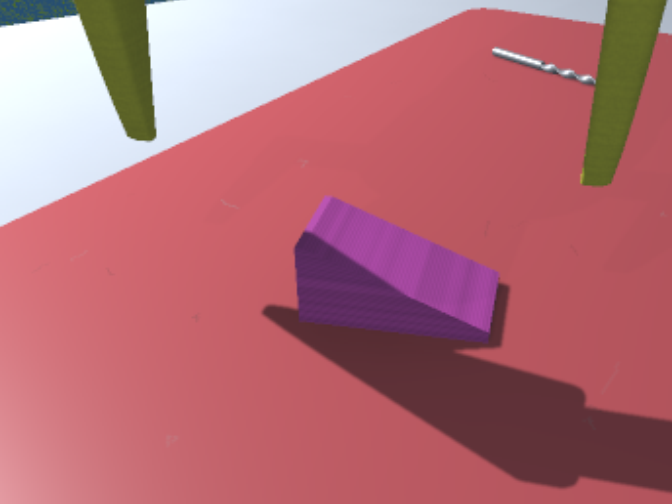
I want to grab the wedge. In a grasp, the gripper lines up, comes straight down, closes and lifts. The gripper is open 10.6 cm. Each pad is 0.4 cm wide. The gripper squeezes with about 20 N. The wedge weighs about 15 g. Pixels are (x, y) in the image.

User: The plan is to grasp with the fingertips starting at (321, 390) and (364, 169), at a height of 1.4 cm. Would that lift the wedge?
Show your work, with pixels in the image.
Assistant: Way in: clear.
The fingers overlap it by 0.5 cm from their tips.
Width at the pads: 2.8 cm
Once gripped, the pads press on it about 5° from head-on.
Weight: about 15 g
Center of mass: (379, 274), 0.8 cm horizontally from the middle of where it's gripped
The pads can hold that.
Answer: Yes
